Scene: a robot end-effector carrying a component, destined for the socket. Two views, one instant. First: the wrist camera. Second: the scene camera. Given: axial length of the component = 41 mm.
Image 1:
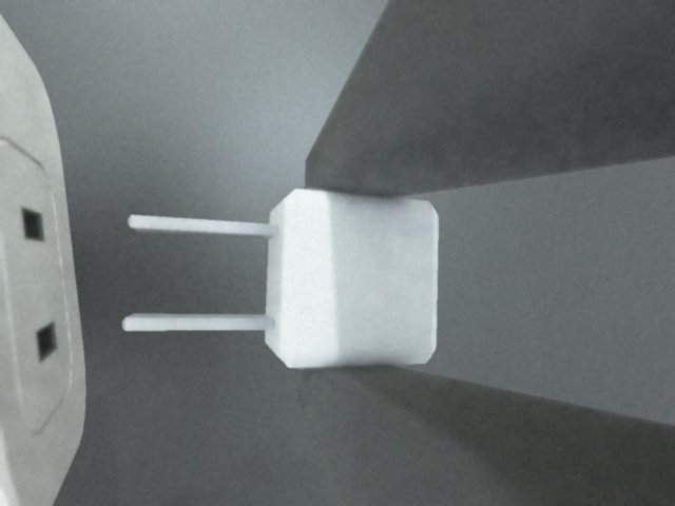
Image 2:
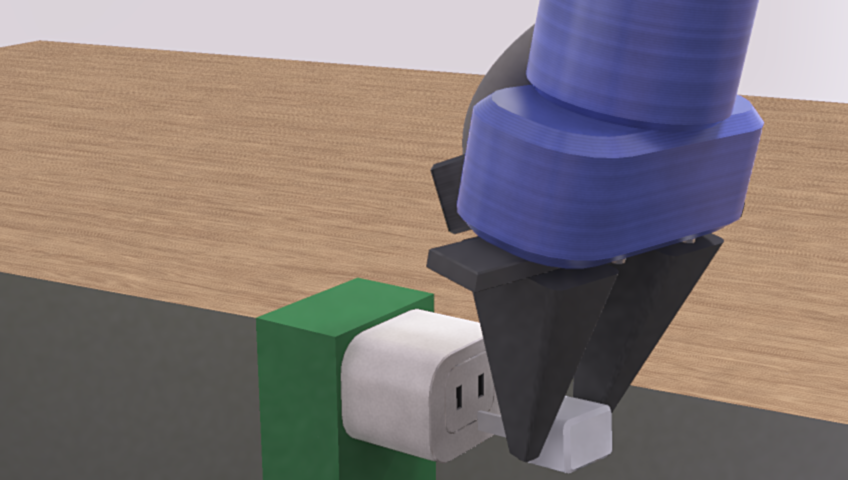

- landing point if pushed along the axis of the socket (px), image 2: (470, 409)
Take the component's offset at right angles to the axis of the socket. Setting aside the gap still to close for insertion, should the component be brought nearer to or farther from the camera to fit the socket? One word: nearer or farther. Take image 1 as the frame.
nearer
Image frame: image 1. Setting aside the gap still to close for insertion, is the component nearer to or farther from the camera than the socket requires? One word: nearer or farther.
farther
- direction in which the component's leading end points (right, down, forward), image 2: [-0.71, -0.10, 0.69]
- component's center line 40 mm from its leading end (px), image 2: (589, 439)
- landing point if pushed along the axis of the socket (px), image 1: (54, 280)
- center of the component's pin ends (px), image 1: (128, 272)
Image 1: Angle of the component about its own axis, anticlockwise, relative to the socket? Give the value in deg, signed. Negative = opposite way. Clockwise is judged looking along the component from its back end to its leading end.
-2
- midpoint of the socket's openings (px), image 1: (40, 283)
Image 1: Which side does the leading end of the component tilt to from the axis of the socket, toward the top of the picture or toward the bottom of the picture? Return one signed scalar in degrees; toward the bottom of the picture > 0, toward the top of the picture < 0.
-8
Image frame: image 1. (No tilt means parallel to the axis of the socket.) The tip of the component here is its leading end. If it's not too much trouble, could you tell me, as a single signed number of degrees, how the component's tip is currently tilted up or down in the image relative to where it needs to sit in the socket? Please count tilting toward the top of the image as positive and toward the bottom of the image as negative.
+8°
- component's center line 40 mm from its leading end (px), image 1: (409, 280)
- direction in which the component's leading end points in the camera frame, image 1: [-0.96, -0.05, -0.29]
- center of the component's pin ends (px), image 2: (491, 415)
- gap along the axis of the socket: 8.4 mm
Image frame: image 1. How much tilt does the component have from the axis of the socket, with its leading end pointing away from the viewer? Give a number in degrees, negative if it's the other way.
5
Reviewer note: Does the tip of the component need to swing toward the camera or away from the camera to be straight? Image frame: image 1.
The tip needs to swing 5° toward the camera.
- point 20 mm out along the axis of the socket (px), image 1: (226, 263)
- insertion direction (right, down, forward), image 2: [-0.81, -0.15, 0.57]
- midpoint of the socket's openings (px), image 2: (470, 391)
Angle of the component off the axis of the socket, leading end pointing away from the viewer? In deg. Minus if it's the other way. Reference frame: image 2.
10
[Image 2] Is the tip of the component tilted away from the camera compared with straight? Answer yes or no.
yes
